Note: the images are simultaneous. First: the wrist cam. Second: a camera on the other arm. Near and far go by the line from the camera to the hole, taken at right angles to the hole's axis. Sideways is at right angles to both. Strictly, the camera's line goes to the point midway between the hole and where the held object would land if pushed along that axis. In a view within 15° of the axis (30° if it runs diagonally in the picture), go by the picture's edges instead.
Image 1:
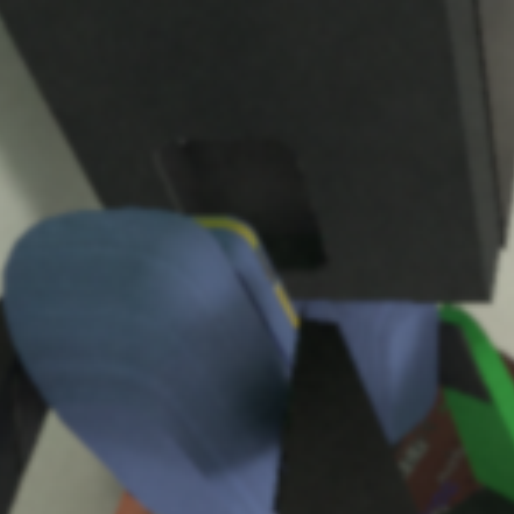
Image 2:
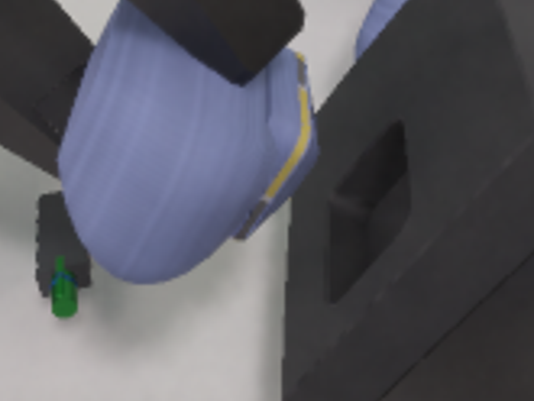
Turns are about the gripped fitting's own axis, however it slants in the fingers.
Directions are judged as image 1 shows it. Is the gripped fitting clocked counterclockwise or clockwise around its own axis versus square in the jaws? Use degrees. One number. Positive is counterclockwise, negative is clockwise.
21.2
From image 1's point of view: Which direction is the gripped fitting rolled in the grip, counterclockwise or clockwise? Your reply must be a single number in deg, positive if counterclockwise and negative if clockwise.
21.2
